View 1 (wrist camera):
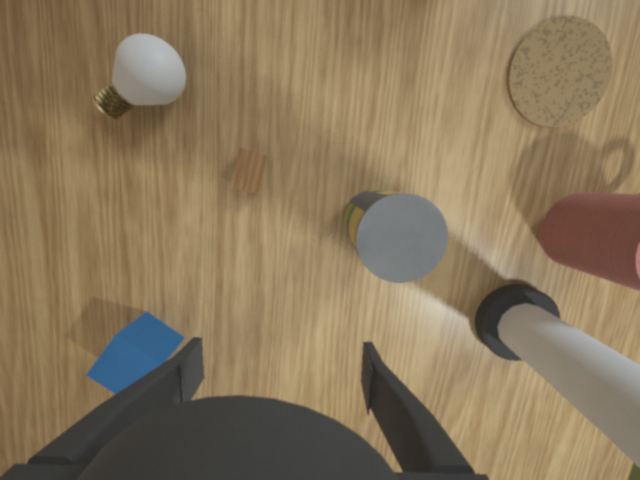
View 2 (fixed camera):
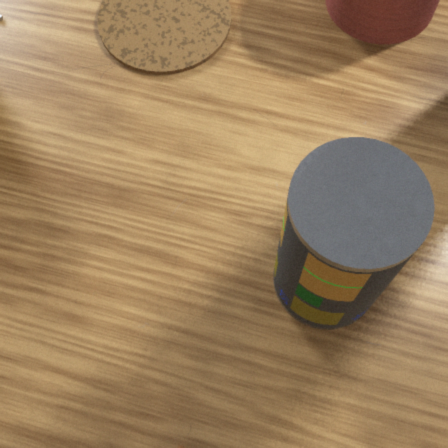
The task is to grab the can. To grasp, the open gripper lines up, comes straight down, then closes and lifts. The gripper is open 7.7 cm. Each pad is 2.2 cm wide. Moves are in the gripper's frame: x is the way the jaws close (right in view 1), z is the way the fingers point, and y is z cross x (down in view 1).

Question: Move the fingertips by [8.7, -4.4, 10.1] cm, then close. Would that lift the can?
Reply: No.

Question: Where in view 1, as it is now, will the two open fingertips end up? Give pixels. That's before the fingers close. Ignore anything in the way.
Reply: [359, 236] and [455, 238]
